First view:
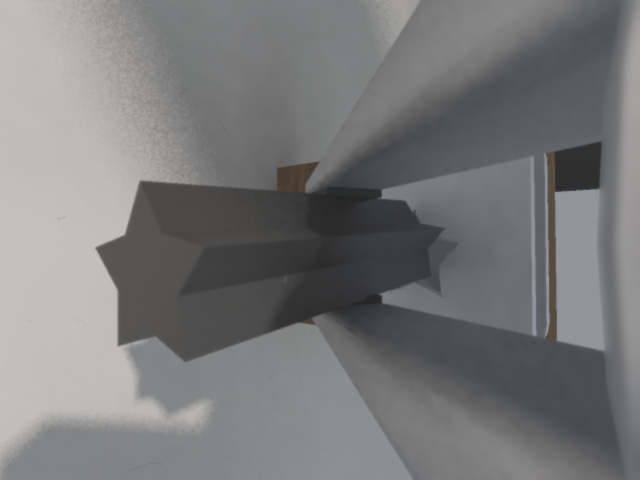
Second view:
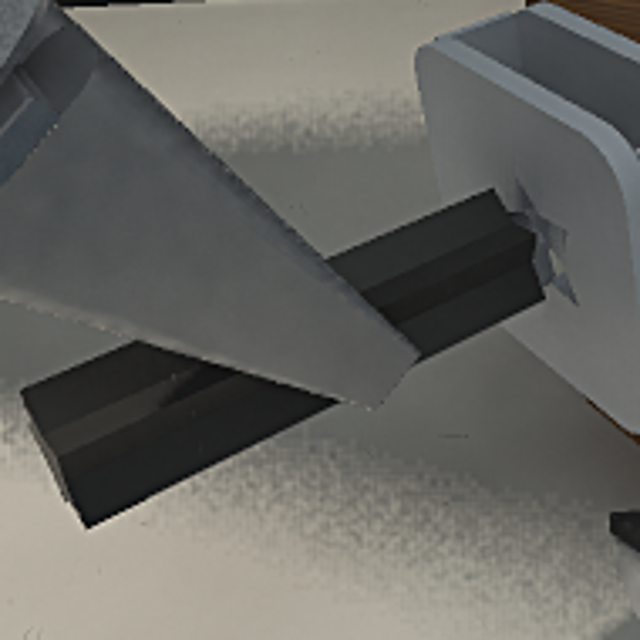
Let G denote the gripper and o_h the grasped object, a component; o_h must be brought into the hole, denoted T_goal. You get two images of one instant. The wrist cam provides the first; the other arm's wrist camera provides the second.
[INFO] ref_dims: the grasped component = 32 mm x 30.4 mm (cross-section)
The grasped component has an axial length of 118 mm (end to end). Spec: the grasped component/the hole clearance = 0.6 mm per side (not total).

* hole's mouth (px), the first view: [415, 256]
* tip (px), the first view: [406, 241]
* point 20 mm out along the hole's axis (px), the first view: [393, 258]
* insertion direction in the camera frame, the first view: [0.59, 0.00, 0.80]
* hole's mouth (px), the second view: [538, 244]
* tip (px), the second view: [512, 247]
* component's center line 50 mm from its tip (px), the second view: [340, 326]
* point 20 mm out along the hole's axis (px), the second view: [471, 276]
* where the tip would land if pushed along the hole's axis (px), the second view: [526, 240]
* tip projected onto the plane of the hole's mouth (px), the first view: [411, 241]

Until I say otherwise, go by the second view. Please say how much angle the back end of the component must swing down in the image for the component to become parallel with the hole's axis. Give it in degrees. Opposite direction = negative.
0

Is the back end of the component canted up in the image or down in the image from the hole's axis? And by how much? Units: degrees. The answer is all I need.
0 degrees

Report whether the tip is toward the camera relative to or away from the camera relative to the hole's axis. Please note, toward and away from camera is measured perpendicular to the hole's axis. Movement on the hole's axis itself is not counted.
away

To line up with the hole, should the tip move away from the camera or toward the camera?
toward

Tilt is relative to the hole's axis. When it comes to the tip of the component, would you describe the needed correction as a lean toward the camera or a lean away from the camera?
Toward

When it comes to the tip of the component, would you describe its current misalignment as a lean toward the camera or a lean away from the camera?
Away

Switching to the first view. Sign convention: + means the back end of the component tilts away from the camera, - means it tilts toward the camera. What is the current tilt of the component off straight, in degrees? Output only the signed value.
-2

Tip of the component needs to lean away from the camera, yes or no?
No
